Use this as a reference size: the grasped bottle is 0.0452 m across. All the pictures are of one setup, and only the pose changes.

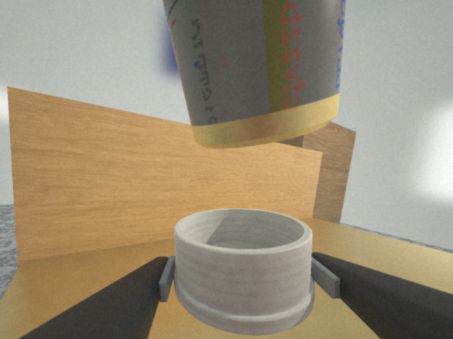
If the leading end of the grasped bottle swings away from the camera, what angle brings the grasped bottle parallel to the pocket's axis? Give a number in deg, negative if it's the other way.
-18
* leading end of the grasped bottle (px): [258, 131]

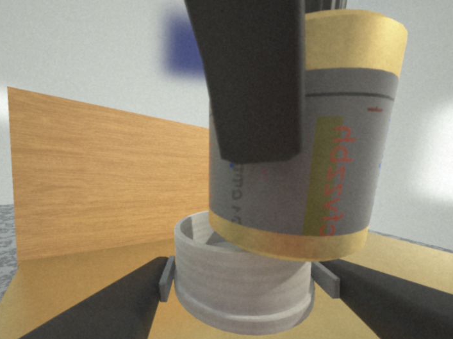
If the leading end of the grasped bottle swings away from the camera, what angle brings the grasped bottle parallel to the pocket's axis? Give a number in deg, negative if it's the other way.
-3
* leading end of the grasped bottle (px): [275, 226]

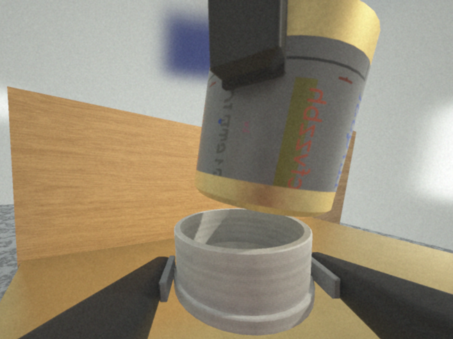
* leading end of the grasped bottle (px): [255, 197]

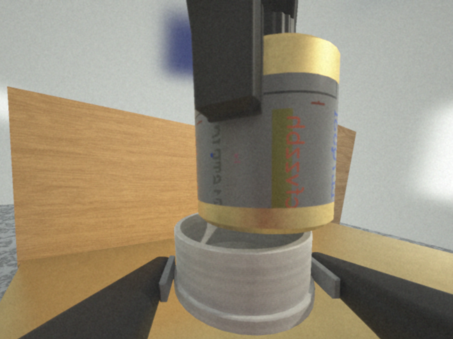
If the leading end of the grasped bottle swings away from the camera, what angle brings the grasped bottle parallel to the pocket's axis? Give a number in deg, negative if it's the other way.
3
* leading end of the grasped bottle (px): [258, 216]

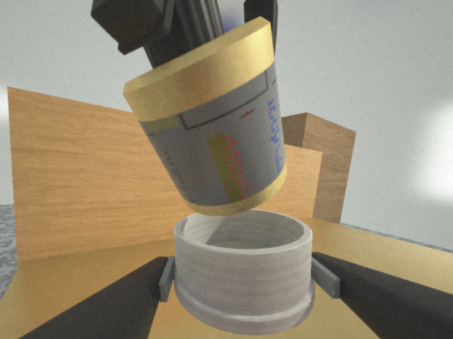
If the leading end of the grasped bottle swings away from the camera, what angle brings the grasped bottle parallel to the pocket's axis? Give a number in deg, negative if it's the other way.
-32
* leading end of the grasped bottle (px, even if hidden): [231, 180]

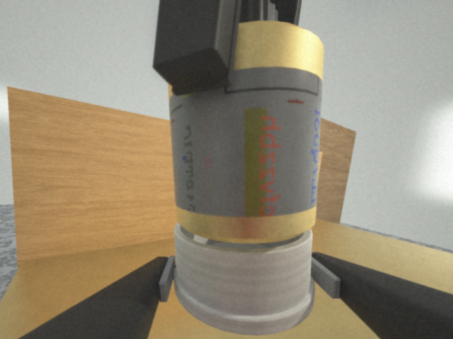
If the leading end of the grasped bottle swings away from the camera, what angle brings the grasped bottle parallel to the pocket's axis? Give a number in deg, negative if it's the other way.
0
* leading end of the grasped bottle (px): [240, 219]

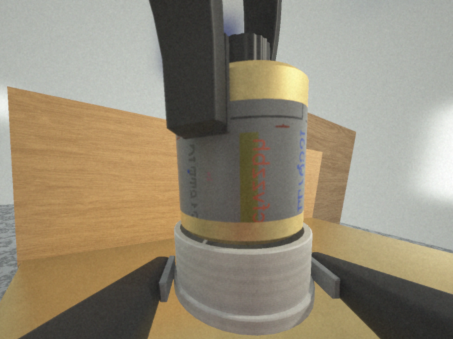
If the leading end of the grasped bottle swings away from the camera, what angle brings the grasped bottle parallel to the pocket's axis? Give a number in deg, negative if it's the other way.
0
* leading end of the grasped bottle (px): [237, 222]

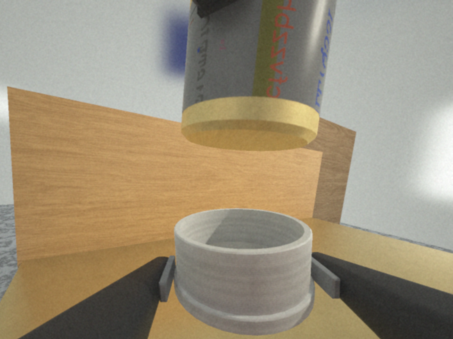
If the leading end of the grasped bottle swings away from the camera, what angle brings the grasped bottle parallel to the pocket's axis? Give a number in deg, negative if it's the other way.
4
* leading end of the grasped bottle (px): [242, 143]
